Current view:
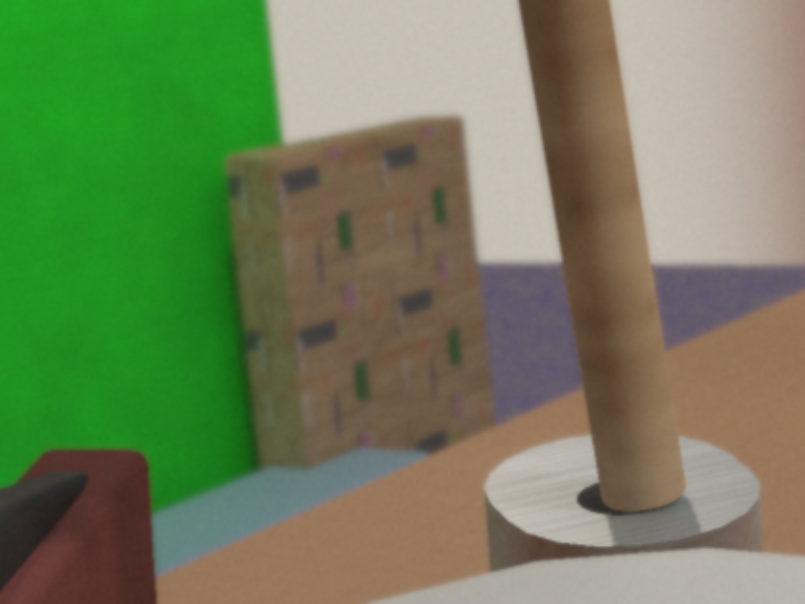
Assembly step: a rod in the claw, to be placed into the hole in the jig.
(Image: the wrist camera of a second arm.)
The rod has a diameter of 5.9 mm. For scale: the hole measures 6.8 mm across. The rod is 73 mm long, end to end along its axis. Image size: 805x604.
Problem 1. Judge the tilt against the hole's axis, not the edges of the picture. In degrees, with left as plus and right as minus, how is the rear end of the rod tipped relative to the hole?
+5.9°

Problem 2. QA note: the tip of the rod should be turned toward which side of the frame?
Left

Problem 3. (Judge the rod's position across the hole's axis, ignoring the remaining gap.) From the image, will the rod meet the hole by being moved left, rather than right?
Yes

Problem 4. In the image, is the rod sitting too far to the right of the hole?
Yes

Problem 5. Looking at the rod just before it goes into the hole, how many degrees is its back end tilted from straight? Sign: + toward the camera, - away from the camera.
+2.3°

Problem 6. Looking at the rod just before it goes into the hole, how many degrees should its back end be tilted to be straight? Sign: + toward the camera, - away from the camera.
-2.3°

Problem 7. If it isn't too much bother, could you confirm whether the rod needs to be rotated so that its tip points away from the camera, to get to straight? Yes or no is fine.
No
